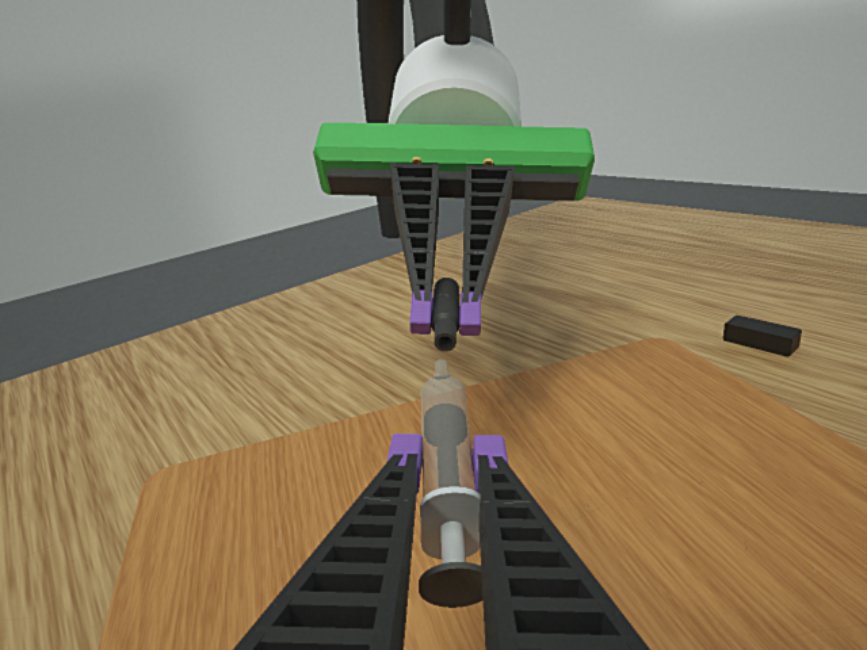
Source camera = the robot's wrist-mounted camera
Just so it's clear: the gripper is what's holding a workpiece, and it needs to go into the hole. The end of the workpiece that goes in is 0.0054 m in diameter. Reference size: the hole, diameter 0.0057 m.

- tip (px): (441, 364)
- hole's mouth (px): (445, 342)
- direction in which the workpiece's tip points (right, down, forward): [-0.04, -0.59, 0.81]
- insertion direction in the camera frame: [0.02, -0.51, 0.86]
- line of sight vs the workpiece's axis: 41°
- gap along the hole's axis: 28 mm
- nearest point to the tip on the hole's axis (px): (443, 387)
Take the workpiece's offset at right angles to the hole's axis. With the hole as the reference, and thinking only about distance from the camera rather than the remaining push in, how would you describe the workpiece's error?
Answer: Closer to the camera than the target
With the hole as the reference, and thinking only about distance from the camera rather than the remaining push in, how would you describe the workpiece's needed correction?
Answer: Further from the camera
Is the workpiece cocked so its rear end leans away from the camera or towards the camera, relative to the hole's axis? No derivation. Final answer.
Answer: away
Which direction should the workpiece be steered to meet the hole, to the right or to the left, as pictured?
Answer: It should be steered to the right.
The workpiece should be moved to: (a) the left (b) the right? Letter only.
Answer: b
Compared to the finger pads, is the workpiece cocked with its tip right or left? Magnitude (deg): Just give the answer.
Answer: left, 4°
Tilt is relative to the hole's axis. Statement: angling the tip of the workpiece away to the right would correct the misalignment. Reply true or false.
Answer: true
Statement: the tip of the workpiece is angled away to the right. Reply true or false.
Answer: false
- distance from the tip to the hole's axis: 9 mm
